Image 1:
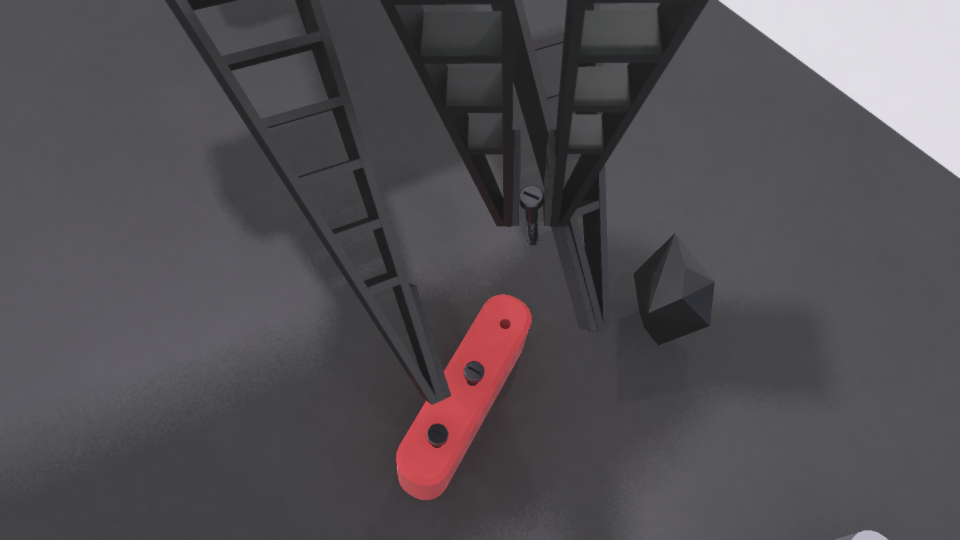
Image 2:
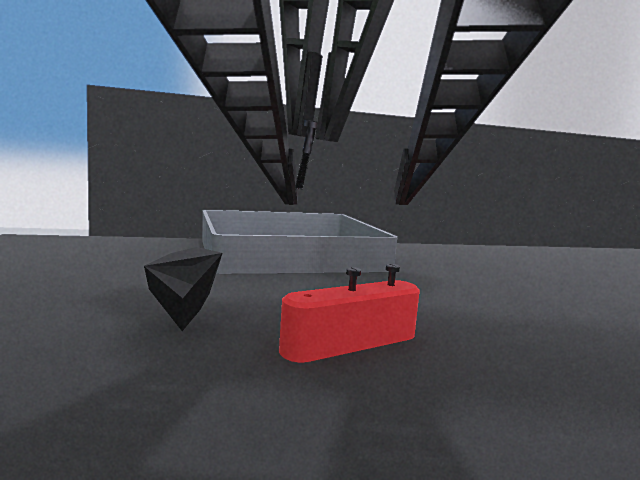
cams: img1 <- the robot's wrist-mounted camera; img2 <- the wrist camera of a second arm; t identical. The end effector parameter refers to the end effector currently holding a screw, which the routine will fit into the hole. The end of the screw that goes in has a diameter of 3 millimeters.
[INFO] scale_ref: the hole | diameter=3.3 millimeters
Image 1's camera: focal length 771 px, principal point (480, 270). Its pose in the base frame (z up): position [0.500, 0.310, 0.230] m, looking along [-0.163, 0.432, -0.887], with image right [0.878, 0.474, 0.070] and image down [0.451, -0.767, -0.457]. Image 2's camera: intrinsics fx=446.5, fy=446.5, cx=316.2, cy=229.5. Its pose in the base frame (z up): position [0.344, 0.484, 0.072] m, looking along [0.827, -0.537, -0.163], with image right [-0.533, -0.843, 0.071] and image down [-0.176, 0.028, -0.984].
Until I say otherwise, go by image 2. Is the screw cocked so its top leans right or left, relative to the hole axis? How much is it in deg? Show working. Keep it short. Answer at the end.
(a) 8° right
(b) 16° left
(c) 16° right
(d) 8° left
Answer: Leading end at (298, 188)
20 mm back along its center line: (311, 130)
If it were straight, that would be at (302, 128)
The difference has a component of 8.8 px right
At about 2.99 px/mm, that's 8.8 / 2.99 = 2.9 mm
Its top leans asin(2.9 / 20) = 8° that way, so its leading end points left
Answer: a
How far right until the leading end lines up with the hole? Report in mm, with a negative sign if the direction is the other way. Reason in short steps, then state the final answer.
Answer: Leading end at (298, 188), hole at (307, 295)
Gap along the axis ≈ 39.1 mm
Pushed straight in, it lands at (291, 297)
Its miss has a component of 16.1 px left
Scale that way ≈ 2.77 px/mm
Offset = 16.1 / 2.77 = 5.8 mm
Answer: 5.8
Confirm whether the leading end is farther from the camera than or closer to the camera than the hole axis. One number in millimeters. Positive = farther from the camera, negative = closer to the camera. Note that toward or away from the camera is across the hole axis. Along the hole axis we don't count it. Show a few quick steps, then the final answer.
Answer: Image 2: leading end at (298, 188), hole at (307, 295)
Image 1: leading end at (532, 241), hole at (505, 323)
Let g be the gap along the axis, d the offset away from image 2's camera, and s the offset to the right in image 2
s ≈ -5.8 mm
In image 2 it looks 36.0 mm out along the axis: 0.95 g + 0.31 d + 0.01 s = 36.0
In image 1 it looks 22.0 mm out along the axis: 0.41 g - 0.66 d - 0.63 s = 22.0
Solving: g = 39.1 mm, d = -3.5 mm
Answer: -3.5
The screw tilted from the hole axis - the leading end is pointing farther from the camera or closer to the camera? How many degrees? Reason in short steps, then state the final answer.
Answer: If it were straight, the screw would be seen about 86° from end-on
It's seen about 84° from end-on
Its top leans 86 - 84 = 2° closer to the camera, so its leading end points farther from the camera
Answer: farther, 2°
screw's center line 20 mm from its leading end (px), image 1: (531, 202)
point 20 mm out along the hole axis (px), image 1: (512, 294)
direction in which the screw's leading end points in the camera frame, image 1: [0.07, 0.41, 0.91]
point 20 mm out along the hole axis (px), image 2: (311, 241)
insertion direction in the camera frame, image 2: [-0.07, 0.98, 0.16]
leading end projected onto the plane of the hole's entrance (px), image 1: (515, 305)
